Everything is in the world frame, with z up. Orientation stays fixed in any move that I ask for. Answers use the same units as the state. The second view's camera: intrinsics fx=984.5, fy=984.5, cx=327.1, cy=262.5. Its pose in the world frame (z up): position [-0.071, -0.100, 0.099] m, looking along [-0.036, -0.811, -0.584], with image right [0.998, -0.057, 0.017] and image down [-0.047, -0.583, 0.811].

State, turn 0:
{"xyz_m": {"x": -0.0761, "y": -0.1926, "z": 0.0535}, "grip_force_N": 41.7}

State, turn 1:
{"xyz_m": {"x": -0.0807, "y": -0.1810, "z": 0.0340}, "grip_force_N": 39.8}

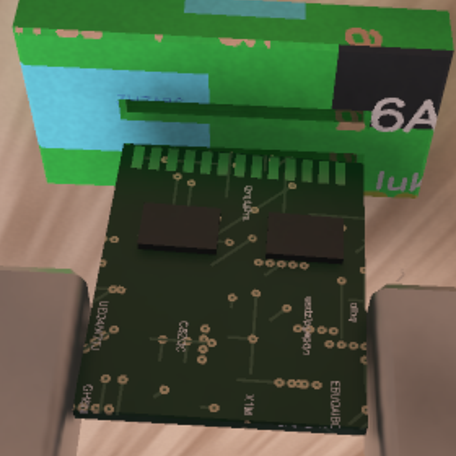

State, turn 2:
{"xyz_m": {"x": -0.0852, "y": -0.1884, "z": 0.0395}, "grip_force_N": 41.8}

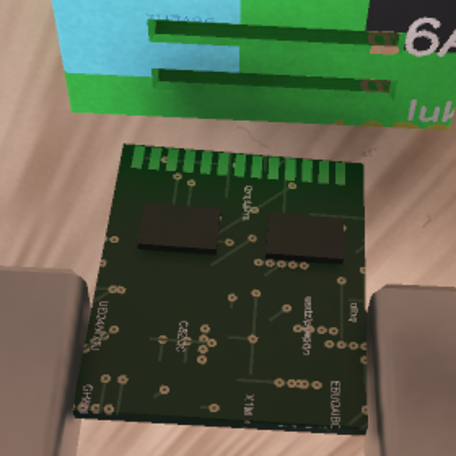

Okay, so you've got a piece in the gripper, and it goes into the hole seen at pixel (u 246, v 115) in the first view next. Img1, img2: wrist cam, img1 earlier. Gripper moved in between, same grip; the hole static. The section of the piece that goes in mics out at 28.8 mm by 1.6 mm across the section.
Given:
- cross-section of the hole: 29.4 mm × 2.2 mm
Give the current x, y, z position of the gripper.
{"x": -0.0852, "y": -0.1884, "z": 0.0395}

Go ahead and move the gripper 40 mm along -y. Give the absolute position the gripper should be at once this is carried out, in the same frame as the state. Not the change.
{"x": -0.0852, "y": -0.2284, "z": 0.0395}
